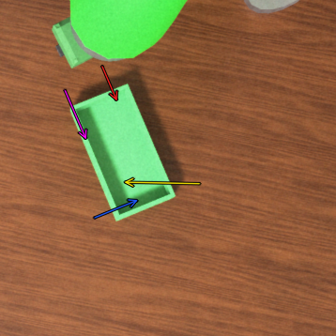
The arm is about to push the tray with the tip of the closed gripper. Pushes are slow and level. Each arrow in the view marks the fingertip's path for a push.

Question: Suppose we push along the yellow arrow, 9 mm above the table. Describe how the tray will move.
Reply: It slides, and turns clockwise by about 30° (seen from above).
